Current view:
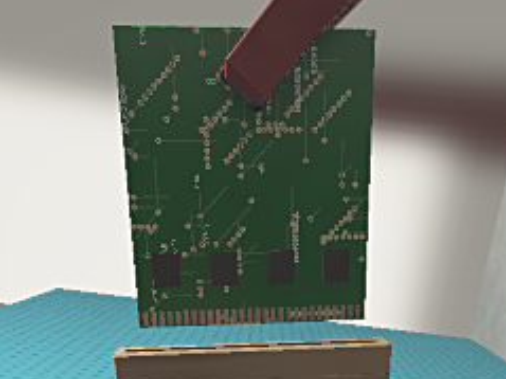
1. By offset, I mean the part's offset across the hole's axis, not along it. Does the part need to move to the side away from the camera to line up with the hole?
No
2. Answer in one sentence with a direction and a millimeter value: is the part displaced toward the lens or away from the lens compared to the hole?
It is displaced 15.6 mm away from the lens.
